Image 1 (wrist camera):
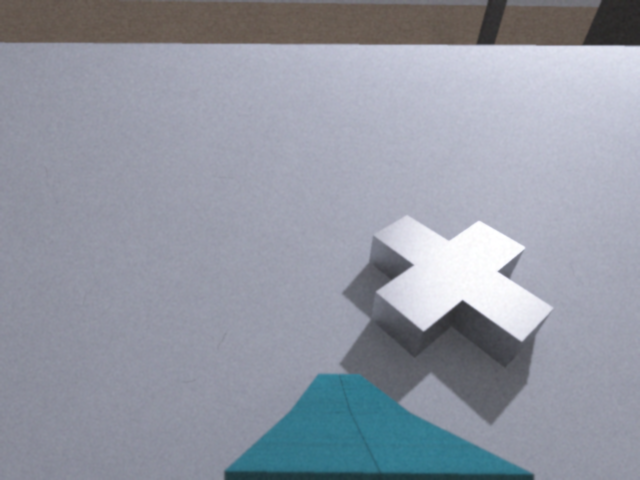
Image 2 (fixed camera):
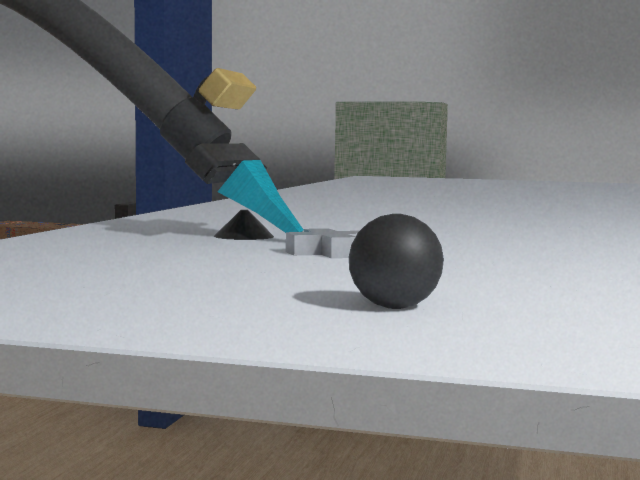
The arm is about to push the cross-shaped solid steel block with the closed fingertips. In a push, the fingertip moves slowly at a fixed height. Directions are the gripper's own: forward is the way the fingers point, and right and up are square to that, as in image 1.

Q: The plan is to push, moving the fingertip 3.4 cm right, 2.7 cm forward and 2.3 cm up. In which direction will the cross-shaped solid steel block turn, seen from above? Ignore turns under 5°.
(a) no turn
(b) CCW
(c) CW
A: a
